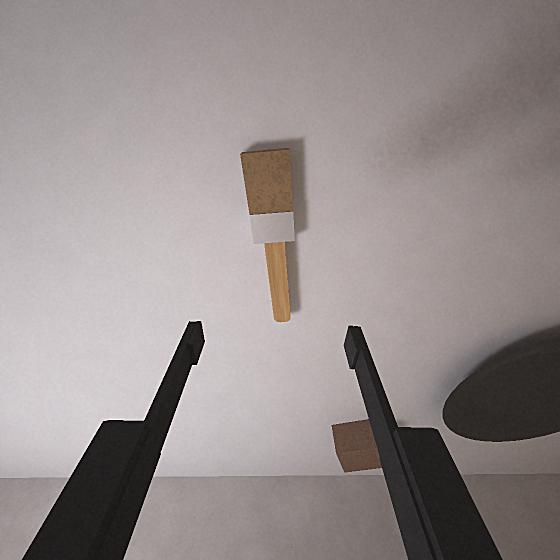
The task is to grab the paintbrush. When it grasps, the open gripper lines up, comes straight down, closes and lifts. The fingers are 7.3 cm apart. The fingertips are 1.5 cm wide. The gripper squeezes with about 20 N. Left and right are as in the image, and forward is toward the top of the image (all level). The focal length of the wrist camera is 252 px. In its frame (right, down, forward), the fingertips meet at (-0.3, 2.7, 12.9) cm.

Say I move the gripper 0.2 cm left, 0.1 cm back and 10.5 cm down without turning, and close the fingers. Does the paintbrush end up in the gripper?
No
